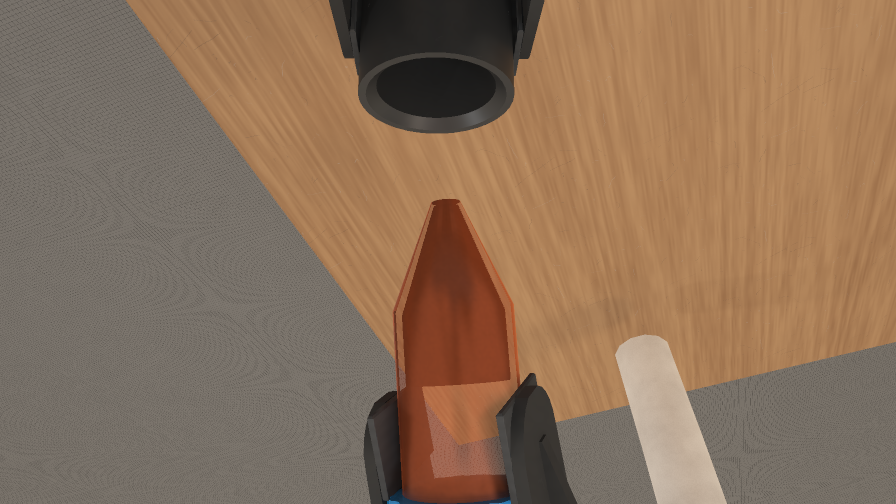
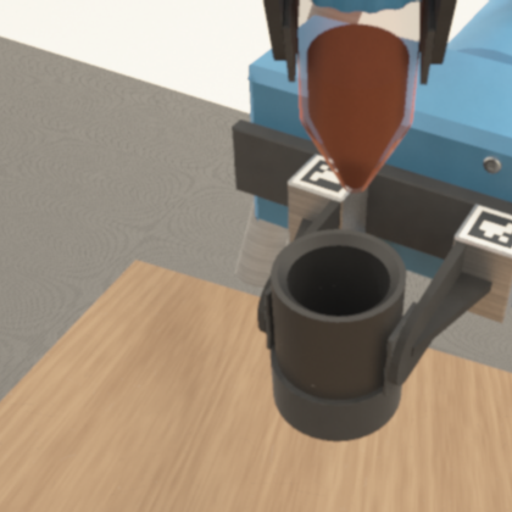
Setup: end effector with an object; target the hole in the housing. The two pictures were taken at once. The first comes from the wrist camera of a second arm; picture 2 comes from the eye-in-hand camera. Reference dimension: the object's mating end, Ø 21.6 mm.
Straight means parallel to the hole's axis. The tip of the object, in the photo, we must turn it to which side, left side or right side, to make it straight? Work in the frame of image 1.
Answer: right
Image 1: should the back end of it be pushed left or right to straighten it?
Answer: left
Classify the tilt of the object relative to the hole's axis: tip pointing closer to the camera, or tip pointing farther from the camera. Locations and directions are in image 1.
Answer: closer
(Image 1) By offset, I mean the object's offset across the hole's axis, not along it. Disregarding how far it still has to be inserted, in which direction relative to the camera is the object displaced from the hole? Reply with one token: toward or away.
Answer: toward
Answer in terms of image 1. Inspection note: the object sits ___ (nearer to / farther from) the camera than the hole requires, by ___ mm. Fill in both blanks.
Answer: Nearer to, 3.3 mm
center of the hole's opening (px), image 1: (436, 97)
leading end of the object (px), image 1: (445, 202)
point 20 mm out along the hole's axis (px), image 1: (435, 191)
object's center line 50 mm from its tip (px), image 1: (465, 487)
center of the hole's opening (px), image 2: (338, 272)
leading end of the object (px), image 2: (354, 183)
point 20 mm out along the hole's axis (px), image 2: (339, 203)
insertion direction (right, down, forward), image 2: [-0.02, 0.71, 0.70]
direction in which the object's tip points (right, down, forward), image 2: [-0.02, 0.59, 0.81]
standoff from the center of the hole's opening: 0.0236 m
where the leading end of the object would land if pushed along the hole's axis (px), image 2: (352, 266)
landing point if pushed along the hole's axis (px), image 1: (445, 88)
